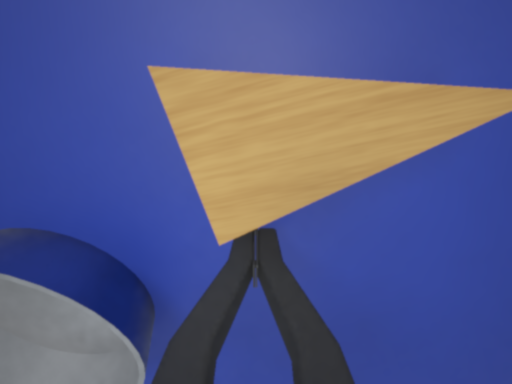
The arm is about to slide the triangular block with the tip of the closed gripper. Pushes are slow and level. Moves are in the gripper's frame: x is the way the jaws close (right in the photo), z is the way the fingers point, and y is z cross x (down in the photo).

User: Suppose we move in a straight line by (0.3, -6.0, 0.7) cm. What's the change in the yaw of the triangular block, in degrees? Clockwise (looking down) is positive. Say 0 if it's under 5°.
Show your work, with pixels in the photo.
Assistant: The push goes from (255, 238) to (264, 125).
In the photo, it goes mostly up.
The center of mass is at (289, 133). Projected to the push's height, it's at (286, 128).
The push's line passes left of the center of mass.
Pushing up, left of the center of mass, turns it clockwise.
Answer: 35
